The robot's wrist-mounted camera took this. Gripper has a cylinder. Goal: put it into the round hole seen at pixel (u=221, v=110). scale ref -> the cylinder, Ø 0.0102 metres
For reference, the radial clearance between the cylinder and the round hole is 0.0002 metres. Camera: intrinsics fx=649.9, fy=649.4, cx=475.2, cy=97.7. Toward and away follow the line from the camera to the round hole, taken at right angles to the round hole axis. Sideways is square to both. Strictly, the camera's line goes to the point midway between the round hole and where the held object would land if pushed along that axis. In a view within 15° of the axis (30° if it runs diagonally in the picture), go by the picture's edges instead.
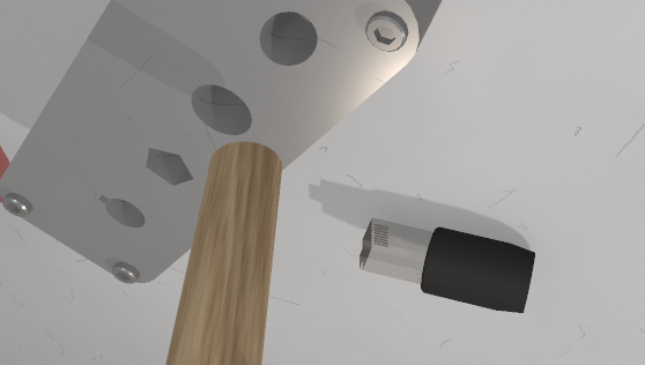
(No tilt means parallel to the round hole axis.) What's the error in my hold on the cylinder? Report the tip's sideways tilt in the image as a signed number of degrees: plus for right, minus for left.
-18°
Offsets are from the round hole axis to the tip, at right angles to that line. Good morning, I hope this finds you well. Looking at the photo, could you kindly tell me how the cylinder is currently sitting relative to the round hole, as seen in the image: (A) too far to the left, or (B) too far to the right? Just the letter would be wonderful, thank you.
B
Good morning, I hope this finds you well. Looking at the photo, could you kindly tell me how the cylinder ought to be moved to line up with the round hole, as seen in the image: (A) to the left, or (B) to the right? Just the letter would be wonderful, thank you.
A
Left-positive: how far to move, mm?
8.1 mm
